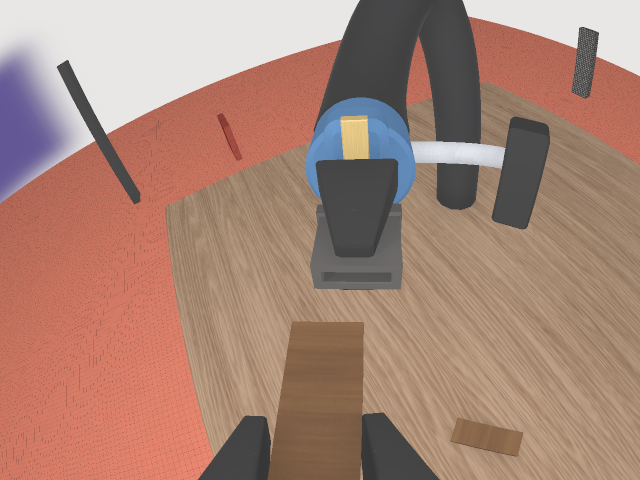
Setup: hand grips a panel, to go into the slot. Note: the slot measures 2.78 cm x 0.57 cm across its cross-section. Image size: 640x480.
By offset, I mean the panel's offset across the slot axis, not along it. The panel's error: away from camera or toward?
Away from the camera.

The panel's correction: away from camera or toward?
Toward the camera.

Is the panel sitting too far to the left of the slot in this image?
Yes

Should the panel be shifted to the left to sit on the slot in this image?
No

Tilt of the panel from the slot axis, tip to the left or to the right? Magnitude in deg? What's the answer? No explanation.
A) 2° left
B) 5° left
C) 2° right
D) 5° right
A

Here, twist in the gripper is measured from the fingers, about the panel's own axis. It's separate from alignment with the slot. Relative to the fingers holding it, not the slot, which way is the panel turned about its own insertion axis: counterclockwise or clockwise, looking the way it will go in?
Counterclockwise

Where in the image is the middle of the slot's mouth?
(356, 278)

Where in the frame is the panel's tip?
(327, 324)

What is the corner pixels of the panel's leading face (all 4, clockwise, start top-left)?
(291, 321), (363, 321), (363, 327), (293, 327)

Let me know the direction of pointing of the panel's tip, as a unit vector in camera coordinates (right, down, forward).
[0.08, -0.67, 0.74]

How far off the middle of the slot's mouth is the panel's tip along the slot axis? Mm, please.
21.3 mm

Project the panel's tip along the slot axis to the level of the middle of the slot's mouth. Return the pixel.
(333, 281)
